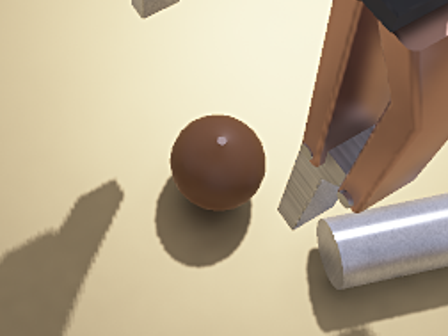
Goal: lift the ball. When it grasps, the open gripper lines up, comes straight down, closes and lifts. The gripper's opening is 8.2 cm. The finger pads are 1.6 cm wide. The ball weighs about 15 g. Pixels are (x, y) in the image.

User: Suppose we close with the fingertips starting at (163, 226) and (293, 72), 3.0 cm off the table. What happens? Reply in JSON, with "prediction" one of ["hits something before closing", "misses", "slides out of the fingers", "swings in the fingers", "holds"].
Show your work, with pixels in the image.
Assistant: Way in: clear.
The fingers overlap it by 0.6 cm from their tips.
They meet a corner or a slope.
That's too steep for friction to hold.
Answer: {"prediction": "slides out of the fingers"}
